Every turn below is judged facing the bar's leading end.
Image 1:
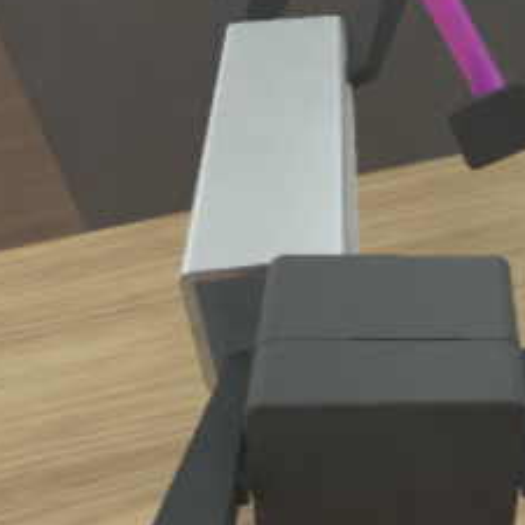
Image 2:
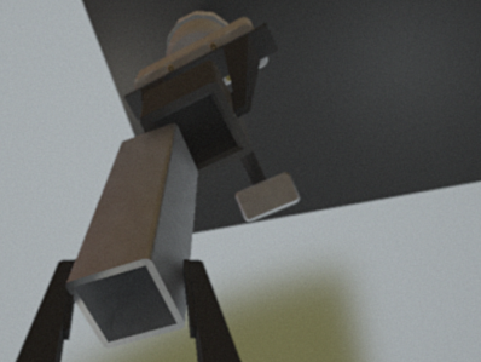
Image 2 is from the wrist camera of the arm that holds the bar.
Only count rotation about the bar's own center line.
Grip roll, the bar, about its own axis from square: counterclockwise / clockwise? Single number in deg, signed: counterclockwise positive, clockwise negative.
-26
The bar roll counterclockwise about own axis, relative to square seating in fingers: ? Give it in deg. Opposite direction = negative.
-26
